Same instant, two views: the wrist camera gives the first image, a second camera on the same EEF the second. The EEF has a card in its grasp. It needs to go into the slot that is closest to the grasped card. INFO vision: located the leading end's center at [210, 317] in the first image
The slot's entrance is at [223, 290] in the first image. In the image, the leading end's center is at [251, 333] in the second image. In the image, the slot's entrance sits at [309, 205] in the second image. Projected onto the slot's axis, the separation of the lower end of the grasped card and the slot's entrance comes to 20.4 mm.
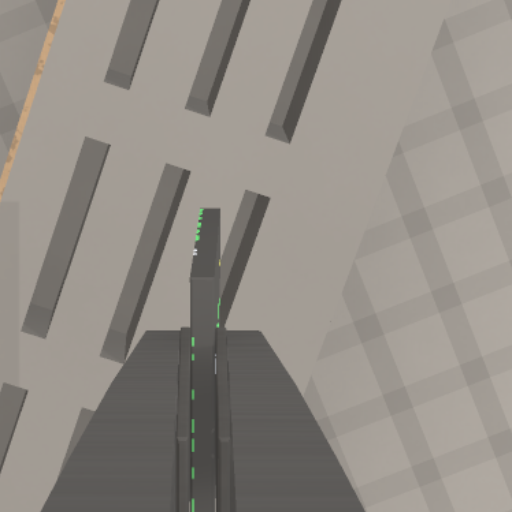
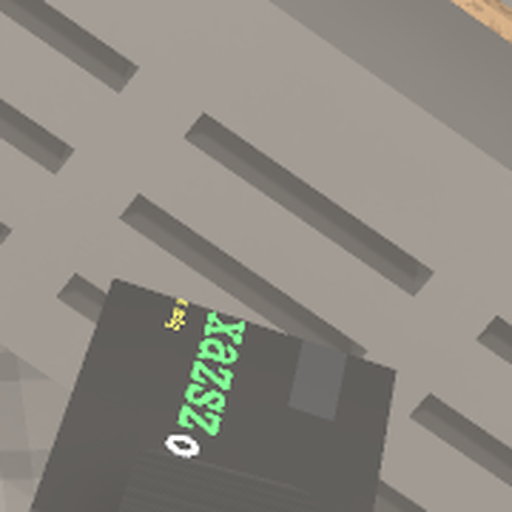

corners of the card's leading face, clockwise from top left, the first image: [200, 207], [220, 207], [219, 425], [200, 425]
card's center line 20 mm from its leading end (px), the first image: [205, 372]
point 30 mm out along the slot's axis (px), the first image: [234, 367]
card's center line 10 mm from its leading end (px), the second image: [234, 401]
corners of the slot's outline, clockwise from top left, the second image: [203, 111], [435, 272], [413, 297], [182, 137]
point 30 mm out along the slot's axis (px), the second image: [277, 380]
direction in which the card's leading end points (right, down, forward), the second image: [0.11, -0.36, 0.93]
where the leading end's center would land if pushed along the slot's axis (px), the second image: [275, 218]
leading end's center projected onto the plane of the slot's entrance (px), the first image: [205, 270]
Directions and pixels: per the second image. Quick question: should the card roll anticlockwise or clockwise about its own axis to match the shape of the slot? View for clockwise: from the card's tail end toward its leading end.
clockwise
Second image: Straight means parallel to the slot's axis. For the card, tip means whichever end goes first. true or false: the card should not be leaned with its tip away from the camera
false
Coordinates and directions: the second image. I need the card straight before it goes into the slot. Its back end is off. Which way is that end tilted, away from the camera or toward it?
Away from the camera.
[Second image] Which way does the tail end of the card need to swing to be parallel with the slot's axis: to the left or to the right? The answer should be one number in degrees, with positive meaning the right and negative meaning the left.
1.6
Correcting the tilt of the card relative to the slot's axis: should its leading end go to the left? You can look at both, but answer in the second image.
yes
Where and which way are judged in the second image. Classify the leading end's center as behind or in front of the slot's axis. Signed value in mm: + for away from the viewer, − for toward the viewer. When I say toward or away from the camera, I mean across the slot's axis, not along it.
1.9
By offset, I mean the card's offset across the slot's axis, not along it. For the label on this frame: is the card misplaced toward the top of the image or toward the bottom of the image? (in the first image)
Top
